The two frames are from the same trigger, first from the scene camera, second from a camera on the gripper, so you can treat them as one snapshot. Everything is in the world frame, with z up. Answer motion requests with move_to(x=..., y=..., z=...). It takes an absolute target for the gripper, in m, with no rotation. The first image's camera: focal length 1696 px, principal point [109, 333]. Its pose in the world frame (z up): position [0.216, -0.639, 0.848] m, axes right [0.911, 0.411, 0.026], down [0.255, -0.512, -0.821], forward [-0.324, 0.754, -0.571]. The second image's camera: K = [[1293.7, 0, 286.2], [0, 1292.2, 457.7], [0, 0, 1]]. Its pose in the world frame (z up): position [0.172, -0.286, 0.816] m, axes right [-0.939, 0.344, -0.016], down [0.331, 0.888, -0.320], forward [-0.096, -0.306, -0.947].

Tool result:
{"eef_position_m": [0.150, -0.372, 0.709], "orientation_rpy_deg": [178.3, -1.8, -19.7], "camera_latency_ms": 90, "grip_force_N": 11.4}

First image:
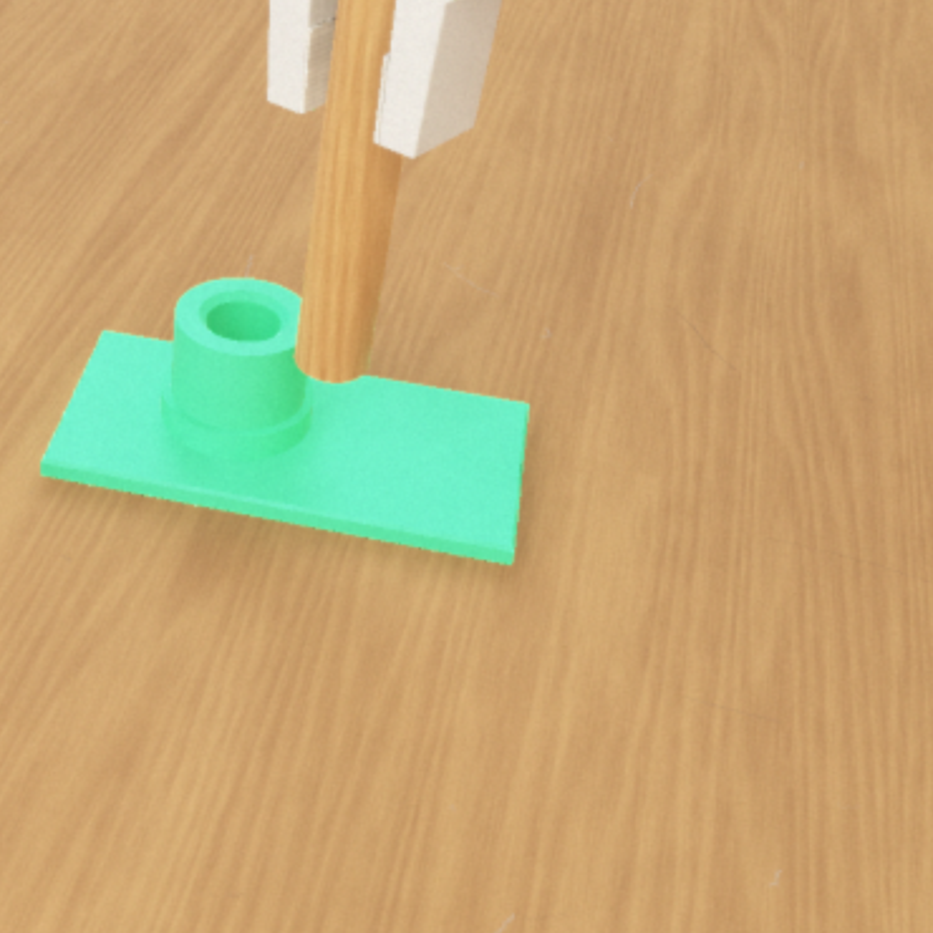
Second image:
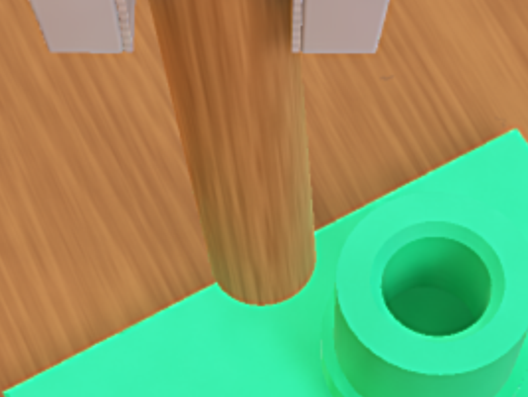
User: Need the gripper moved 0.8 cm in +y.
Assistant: move_to(x=0.150, y=-0.364, z=0.709)
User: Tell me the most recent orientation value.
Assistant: [178.3, -1.8, -19.7]
